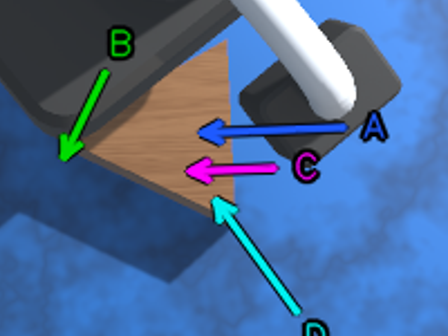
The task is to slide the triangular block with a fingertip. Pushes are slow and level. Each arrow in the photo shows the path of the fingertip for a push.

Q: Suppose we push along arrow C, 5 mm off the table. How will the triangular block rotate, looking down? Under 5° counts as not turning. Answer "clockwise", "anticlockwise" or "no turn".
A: clockwise
